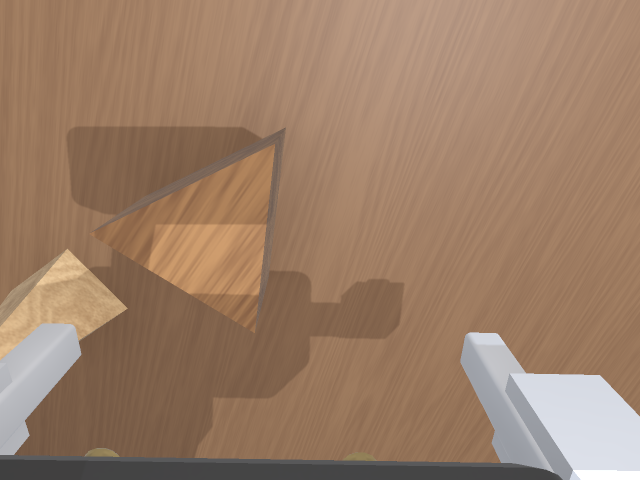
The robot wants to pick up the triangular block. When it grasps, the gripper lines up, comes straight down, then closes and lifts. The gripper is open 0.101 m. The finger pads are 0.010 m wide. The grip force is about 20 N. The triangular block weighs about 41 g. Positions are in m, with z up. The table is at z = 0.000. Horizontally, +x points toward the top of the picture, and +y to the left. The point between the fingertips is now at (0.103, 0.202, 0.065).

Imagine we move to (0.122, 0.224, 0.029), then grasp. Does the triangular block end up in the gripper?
Yes

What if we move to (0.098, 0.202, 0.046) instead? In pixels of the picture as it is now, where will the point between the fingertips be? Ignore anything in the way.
(279, 318)

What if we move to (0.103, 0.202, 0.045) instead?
(279, 303)

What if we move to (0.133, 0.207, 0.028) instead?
(265, 195)

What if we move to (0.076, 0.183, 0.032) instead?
(336, 348)
